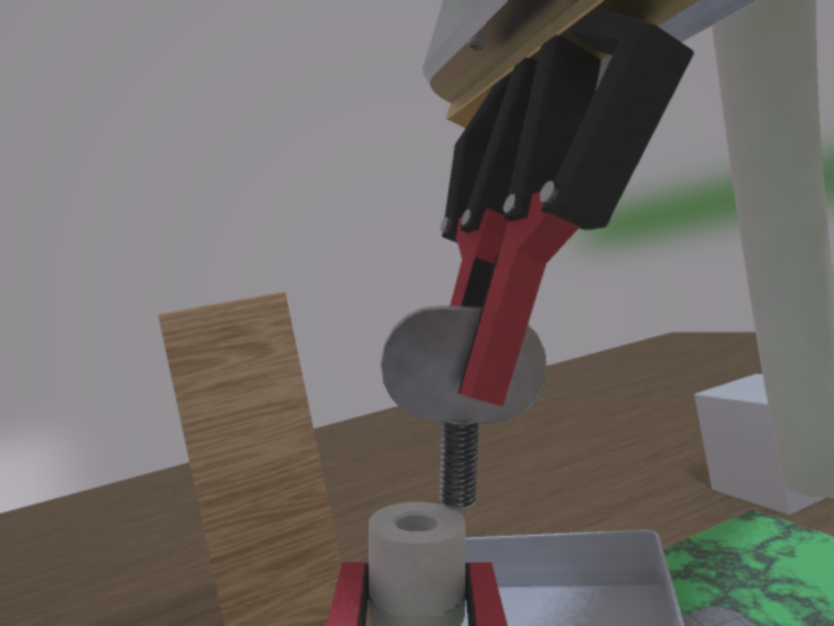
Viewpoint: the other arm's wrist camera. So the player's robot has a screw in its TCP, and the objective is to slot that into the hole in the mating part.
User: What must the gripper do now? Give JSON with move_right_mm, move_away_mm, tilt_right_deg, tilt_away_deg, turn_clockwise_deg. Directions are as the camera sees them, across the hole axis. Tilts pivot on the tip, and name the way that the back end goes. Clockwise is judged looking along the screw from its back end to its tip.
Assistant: {"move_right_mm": -10.6, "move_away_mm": -5.1, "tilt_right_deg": -2, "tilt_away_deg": 5, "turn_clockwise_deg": 0}
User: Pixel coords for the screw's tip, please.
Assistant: [457, 501]
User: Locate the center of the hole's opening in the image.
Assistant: [417, 520]
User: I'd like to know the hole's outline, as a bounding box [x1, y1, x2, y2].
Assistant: [395, 512, 438, 530]
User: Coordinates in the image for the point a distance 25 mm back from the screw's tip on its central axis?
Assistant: [461, 410]
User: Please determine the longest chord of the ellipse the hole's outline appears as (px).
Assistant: 42
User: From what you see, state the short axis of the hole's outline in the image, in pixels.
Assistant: 18
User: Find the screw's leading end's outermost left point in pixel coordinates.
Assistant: [439, 500]
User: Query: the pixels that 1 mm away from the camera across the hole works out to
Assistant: 1.7
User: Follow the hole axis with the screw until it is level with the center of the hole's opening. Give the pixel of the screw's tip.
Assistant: [457, 513]
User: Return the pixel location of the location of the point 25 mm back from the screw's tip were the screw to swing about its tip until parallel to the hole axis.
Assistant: [457, 408]
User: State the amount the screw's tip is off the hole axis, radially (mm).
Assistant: 11.7
